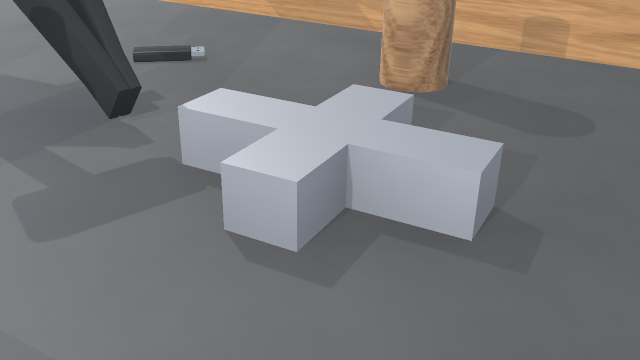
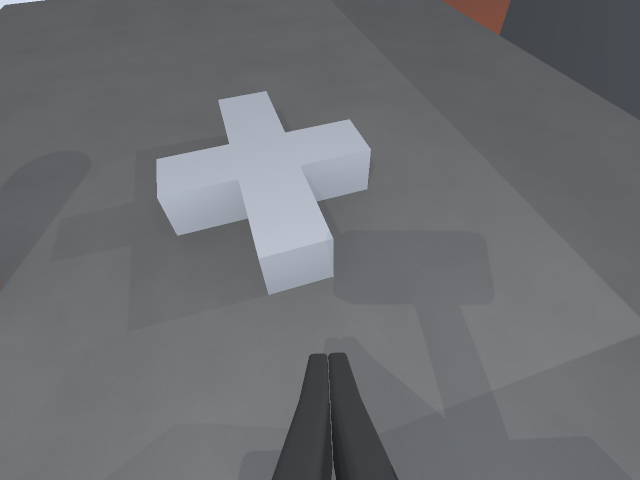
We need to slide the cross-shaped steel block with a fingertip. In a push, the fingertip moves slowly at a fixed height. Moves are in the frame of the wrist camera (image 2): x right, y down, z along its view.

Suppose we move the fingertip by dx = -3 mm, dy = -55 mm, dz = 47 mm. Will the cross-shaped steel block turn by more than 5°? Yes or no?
Yes
